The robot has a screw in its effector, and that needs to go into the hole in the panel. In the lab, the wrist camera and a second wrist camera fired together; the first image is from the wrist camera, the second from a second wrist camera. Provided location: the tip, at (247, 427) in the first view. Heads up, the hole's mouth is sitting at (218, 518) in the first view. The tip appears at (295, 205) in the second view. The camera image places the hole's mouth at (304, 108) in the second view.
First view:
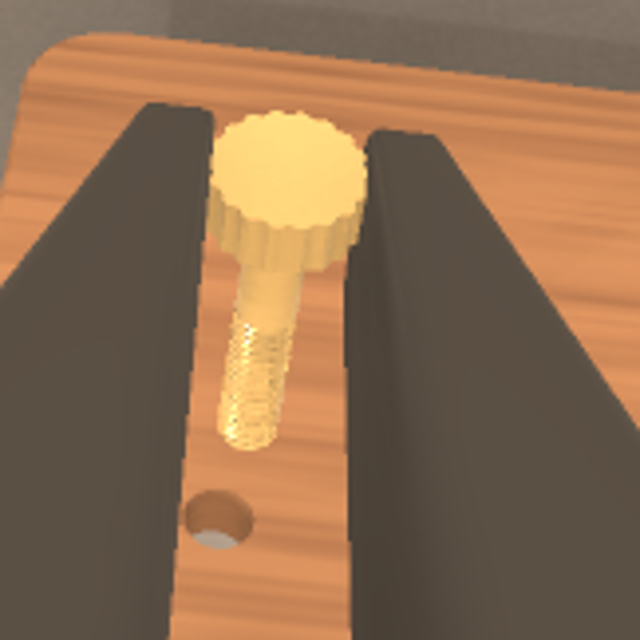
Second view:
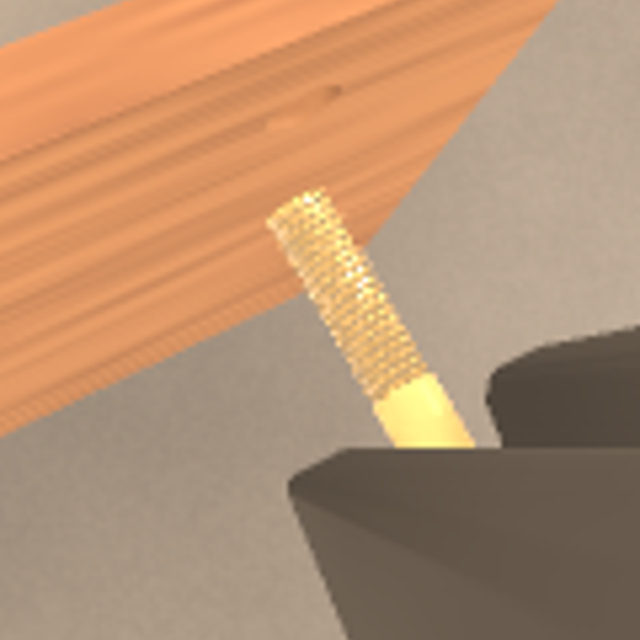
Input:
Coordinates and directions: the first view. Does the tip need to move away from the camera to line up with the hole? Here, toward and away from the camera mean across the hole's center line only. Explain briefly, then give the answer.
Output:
The first view: tip at (247, 427), hole at (218, 518)
The second view: tip at (295, 205), hole at (304, 108)
Let g be the gap along the axis, d the offset away from the first view's camera, and s the offset to the right in the first view
s ≈ 0.9 mm
In the first view it looks 6.1 mm out along the axis: 0.57 g + 0.82 d = 6.1
In the second view it looks 4.5 mm out along the axis: 0.96 g + 0.23 d - 0.13 s = 4.5
Solving: g = 3.6 mm, d = 4.9 mm
So: no
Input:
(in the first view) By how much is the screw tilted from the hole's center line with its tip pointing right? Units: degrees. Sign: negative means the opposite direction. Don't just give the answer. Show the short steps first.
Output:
Tip at (247, 427)
20 mm back along its center line: (280, 223)
If it were straight, that would be at (280, 223)
The difference has a component of 0.0 px right
At about 16.75 px/mm, that's 0.0 / 16.75 = 0.0 mm
Its back end leans asin(0.0 / 20) = 0° that way
So: 0
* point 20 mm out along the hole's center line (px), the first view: (249, 322)
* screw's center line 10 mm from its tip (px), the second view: (383, 356)
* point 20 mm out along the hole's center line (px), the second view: (488, 421)
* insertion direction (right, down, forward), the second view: [-0.50, -0.85, 0.14]
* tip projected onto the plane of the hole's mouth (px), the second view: (264, 152)
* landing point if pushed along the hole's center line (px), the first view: (241, 459)
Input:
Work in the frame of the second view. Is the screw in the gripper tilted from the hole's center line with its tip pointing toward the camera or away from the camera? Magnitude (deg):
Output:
0°
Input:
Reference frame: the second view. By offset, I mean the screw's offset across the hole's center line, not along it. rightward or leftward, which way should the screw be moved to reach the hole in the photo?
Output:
rightward
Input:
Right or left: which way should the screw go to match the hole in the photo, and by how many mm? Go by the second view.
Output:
Right, 3.2 mm
